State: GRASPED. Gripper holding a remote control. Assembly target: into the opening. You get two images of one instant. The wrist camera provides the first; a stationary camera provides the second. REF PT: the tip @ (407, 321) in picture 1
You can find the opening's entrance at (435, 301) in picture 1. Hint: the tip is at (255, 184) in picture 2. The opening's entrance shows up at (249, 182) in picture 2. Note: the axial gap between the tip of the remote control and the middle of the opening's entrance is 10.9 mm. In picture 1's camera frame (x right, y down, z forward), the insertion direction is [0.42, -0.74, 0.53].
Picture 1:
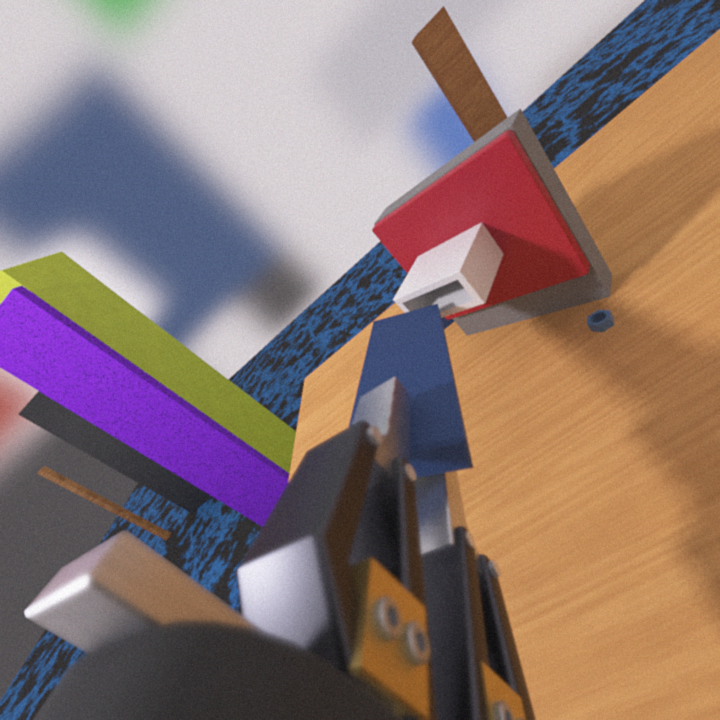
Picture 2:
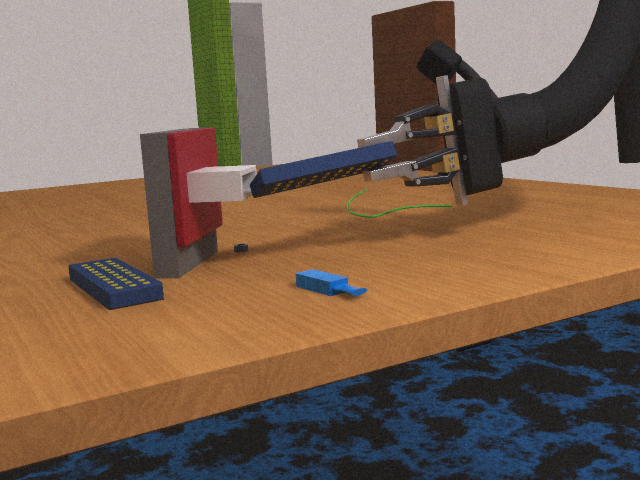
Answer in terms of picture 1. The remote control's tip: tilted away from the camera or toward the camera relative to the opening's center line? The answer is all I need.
away
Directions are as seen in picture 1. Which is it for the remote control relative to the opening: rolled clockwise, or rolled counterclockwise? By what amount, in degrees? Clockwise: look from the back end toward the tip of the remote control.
clockwise, 20°
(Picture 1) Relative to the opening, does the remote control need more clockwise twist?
No.
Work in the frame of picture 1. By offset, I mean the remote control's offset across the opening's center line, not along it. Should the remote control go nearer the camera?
Yes
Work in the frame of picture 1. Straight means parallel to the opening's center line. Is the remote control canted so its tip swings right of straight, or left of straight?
Left
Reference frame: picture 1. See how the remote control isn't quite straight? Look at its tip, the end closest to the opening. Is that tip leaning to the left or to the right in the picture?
Left
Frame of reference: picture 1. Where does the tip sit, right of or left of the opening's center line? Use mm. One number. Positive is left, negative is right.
10.4
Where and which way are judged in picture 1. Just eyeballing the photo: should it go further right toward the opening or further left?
It should go further right.
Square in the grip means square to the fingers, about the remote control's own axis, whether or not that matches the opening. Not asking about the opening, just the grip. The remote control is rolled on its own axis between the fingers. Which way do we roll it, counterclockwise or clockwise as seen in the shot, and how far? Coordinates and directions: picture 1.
Counterclockwise, 19°
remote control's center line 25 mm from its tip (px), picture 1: (407, 336)
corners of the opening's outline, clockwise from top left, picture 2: (242, 175), (255, 170), (256, 188), (243, 194)
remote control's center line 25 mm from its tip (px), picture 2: (281, 178)
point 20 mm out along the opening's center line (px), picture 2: (270, 181)
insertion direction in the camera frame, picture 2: [-0.99, 0.03, 0.16]
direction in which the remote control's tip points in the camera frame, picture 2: [-0.91, 0.23, -0.35]
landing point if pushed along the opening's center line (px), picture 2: (243, 184)
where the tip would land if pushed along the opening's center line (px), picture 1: (413, 310)
